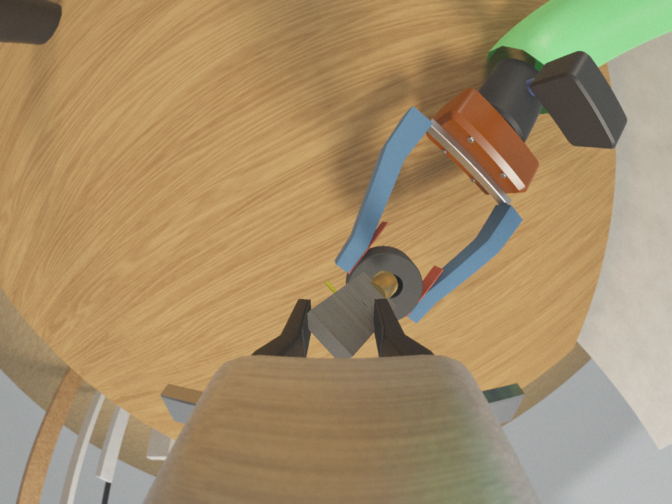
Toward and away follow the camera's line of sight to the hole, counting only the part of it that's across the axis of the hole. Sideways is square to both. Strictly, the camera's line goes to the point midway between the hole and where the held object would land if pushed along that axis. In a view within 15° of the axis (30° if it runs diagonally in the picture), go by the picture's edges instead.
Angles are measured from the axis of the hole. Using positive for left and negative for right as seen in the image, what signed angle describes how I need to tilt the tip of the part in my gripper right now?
29.9°
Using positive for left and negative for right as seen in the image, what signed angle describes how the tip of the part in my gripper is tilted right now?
-29.9°
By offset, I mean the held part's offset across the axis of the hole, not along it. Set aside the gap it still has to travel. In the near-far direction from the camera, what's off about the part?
It's too near the camera.
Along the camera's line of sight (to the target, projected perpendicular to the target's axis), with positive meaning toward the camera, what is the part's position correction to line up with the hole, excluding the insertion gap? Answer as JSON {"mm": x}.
{"mm": -9.7}
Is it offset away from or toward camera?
Toward
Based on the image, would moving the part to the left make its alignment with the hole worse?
Yes
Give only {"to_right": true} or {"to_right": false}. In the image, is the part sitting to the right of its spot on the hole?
{"to_right": false}
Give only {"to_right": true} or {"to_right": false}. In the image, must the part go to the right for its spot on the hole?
{"to_right": true}
